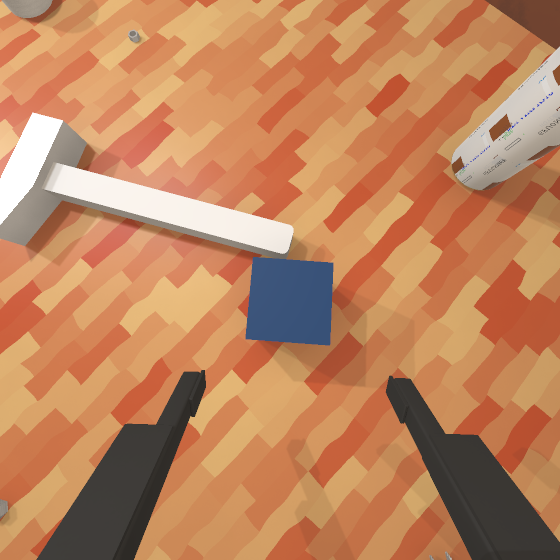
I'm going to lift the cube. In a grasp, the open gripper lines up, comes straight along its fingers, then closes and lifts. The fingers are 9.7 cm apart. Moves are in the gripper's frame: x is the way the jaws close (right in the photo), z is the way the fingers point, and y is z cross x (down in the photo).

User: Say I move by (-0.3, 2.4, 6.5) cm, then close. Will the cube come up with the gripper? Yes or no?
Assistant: No
